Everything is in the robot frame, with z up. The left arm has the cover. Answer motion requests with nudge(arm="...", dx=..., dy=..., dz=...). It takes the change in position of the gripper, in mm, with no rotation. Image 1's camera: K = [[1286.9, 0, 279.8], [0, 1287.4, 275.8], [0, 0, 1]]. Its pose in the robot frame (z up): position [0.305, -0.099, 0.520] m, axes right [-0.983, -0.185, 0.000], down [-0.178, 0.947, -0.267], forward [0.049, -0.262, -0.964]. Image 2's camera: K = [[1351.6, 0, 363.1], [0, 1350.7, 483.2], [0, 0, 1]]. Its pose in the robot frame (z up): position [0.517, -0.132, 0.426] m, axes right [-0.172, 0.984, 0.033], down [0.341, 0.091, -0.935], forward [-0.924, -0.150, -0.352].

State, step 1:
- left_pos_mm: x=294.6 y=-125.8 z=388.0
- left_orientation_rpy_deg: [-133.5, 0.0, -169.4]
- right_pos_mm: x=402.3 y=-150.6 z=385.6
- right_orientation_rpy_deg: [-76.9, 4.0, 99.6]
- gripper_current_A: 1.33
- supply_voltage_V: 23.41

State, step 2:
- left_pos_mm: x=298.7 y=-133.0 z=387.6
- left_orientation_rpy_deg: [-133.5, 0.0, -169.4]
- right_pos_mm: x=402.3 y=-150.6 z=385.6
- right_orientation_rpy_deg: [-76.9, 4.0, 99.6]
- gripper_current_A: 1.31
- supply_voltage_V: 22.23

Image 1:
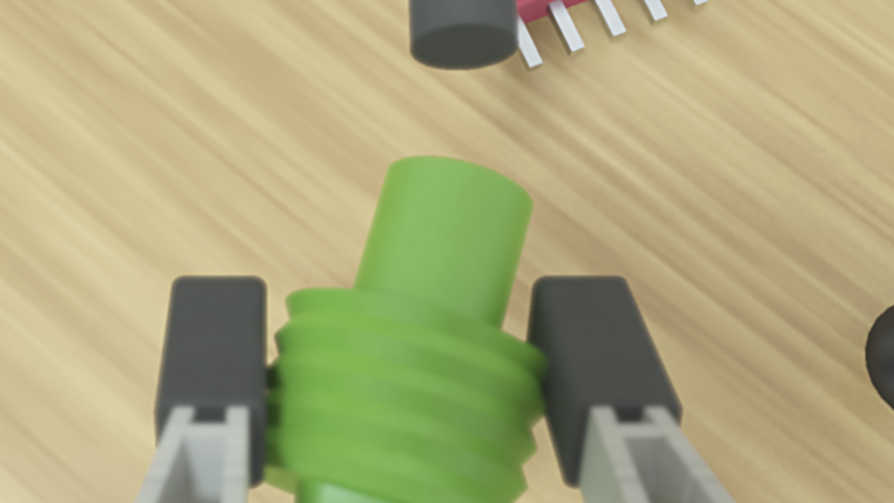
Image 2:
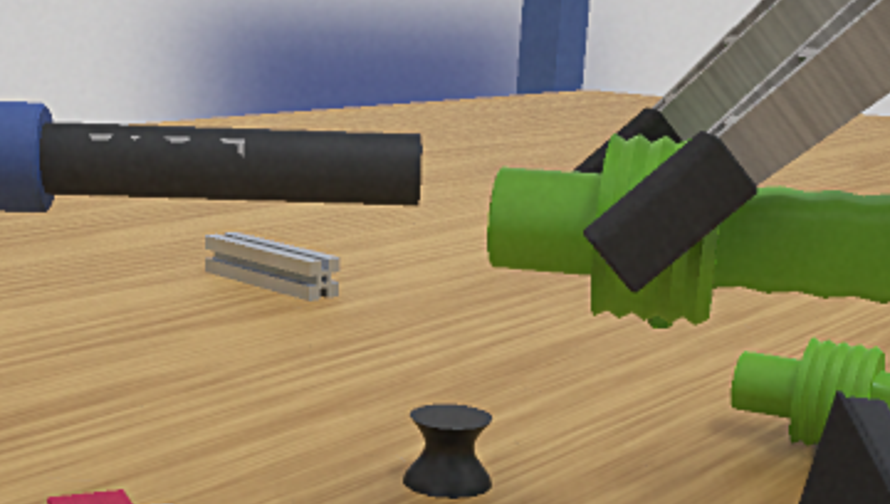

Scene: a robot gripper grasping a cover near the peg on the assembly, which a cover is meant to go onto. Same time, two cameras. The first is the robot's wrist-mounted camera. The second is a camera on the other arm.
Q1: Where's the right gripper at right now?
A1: x=402.3 y=-150.6 z=385.6
